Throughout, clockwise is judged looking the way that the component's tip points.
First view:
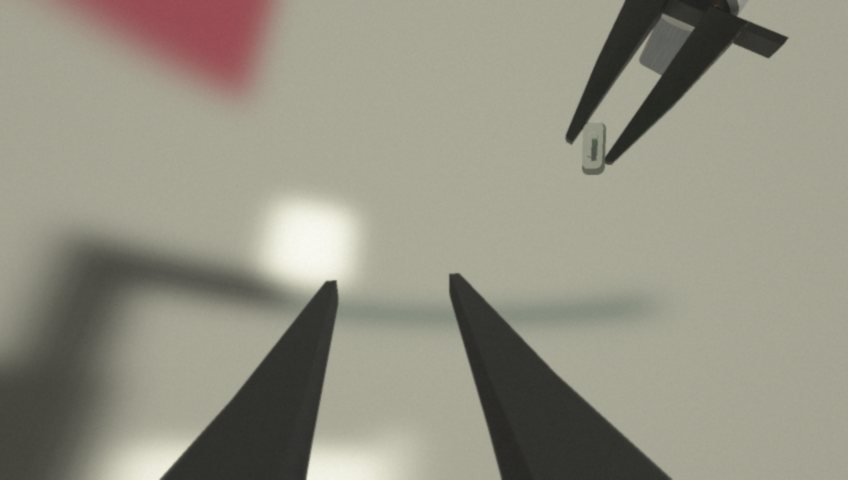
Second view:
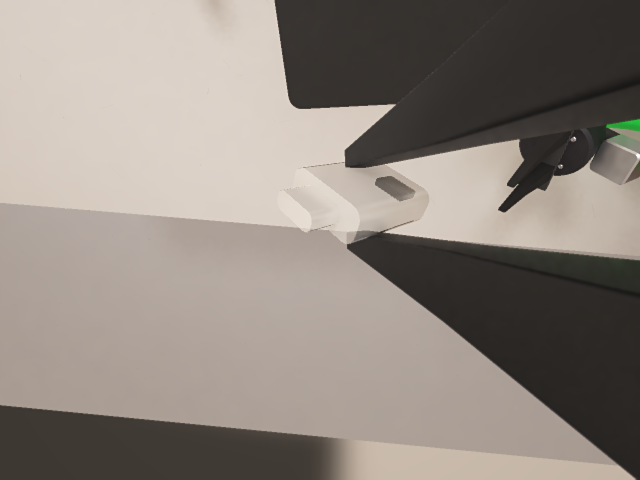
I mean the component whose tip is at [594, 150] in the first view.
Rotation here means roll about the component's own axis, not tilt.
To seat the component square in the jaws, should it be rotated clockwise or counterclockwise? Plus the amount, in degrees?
Counterclockwise, 32°
